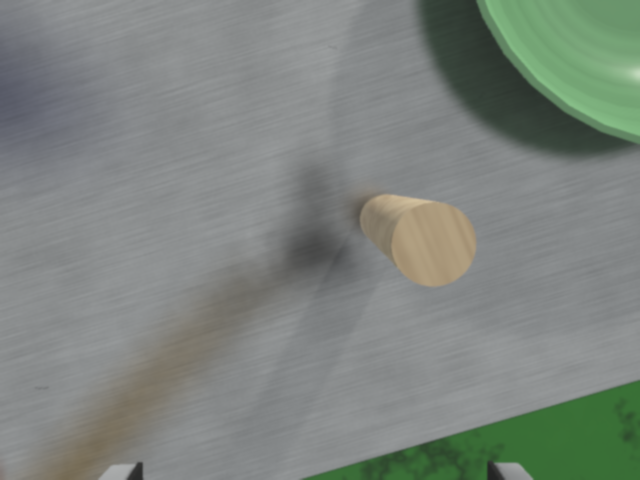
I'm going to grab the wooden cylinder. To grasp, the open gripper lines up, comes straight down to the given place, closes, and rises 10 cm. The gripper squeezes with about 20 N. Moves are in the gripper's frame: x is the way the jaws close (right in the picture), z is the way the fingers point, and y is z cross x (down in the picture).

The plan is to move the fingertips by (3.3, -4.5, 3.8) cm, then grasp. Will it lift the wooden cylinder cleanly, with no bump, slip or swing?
Yes.

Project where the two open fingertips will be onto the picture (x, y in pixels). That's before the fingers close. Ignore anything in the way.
(294, 256) and (566, 256)

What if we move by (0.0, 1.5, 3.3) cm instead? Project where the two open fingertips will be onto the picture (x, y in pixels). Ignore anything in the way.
(179, 467) and (451, 466)

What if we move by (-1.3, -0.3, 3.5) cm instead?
(135, 404) and (407, 403)

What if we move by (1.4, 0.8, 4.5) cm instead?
(235, 426) and (489, 424)

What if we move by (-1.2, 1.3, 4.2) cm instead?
(146, 448) and (404, 446)
